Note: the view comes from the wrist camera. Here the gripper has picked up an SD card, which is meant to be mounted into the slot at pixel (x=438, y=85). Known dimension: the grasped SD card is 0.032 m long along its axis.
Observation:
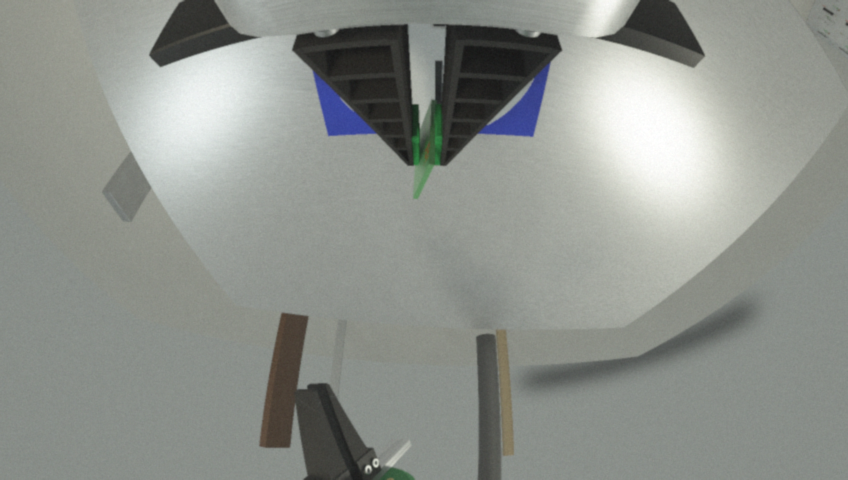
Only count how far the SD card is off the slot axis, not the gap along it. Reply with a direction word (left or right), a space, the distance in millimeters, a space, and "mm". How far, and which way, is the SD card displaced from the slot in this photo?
left 6 mm
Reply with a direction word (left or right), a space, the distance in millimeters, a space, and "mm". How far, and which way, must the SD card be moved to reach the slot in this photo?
right 6 mm
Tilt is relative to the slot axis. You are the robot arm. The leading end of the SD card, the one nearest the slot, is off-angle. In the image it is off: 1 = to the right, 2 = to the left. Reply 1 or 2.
1
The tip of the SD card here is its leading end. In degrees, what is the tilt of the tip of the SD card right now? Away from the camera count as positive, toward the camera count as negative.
-13°
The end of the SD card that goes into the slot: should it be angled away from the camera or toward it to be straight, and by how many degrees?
Away from the camera, 13°
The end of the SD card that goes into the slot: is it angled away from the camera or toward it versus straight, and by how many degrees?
Toward the camera, 13°
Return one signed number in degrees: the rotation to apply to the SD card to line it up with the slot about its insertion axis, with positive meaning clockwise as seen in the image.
-15
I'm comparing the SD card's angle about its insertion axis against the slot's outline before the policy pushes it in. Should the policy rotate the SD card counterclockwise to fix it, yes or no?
Yes.
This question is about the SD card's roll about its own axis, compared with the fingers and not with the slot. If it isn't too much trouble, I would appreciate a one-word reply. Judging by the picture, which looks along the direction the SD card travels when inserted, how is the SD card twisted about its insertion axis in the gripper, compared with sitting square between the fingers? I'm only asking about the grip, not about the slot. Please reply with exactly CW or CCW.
CW
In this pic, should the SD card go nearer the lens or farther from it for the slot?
Nearer
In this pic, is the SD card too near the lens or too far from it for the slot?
Too far
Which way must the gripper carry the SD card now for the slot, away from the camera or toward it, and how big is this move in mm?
Toward the camera, 5 mm.
